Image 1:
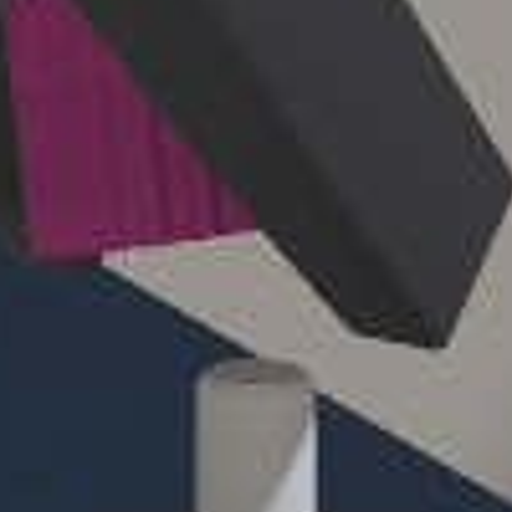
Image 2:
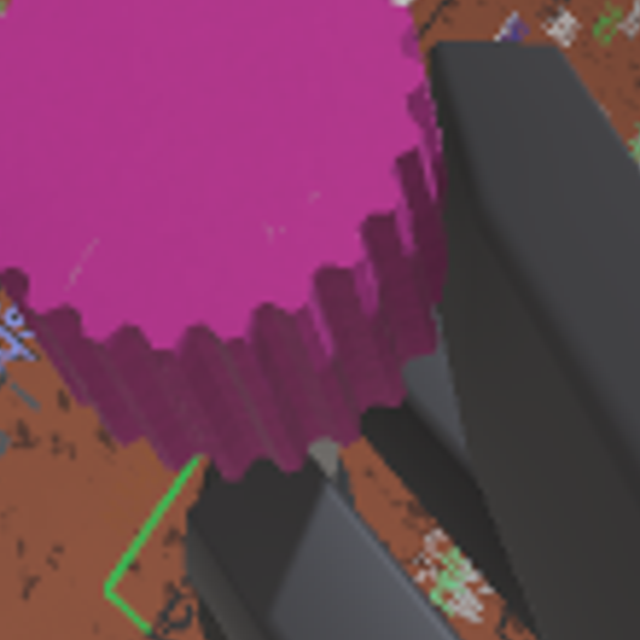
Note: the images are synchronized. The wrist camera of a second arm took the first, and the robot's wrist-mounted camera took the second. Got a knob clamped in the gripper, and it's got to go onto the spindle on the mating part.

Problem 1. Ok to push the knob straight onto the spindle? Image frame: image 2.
No. Swing the knob's tail end 11 degrees right, pivoting on its leading end. Shift the knob 3 mm right and 2 mm to the far side. Then slide it straight on.
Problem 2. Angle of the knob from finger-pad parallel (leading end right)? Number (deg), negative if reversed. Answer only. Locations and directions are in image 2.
11
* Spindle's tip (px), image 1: (255, 371)
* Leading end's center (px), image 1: (208, 230)
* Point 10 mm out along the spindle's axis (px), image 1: (255, 235)
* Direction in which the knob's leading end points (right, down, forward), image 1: [0.14, 0.98, -0.15]
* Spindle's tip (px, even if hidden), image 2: (295, 289)
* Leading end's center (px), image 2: (245, 244)
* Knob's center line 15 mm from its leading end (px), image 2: (198, 133)
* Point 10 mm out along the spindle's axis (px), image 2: (301, 224)
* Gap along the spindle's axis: 10 mm
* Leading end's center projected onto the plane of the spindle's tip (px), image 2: (242, 310)
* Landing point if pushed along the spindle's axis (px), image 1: (208, 366)
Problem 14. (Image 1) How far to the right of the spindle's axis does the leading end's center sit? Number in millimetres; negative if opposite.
-3
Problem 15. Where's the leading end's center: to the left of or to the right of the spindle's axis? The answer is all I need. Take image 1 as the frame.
Left
